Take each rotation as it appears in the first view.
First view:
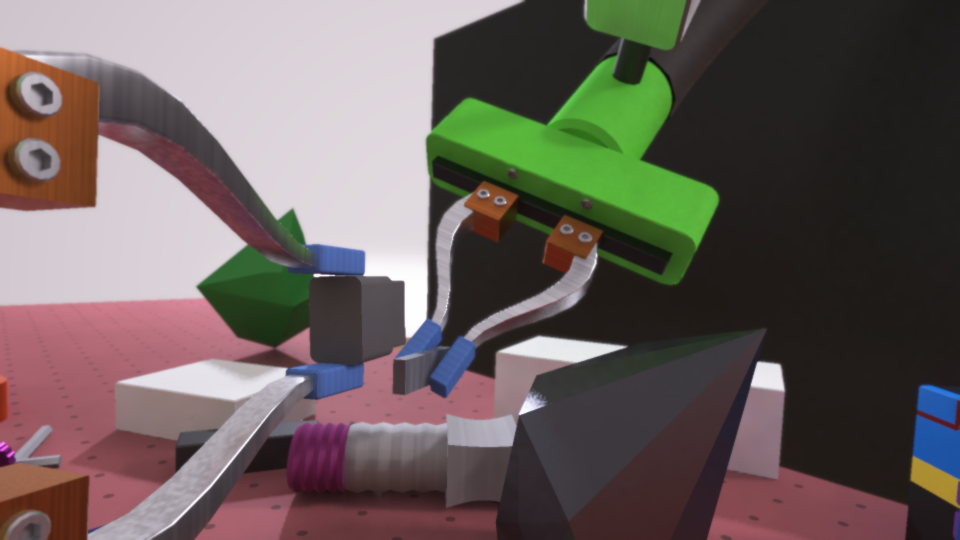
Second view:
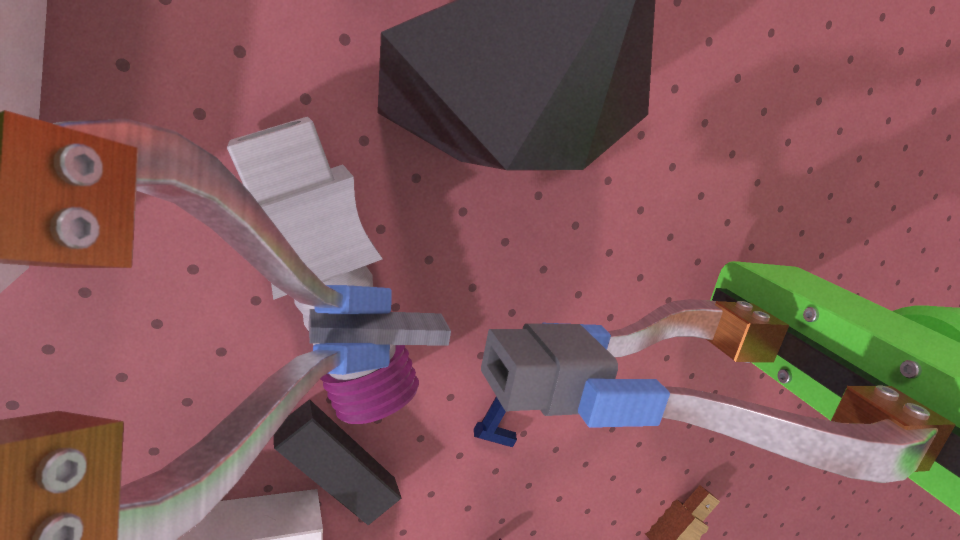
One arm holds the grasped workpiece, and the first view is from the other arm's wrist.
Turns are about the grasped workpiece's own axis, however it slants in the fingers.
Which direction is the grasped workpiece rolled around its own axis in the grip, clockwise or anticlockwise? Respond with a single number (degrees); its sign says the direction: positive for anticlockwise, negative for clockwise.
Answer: 23

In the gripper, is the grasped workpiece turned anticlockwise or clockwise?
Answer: anticlockwise
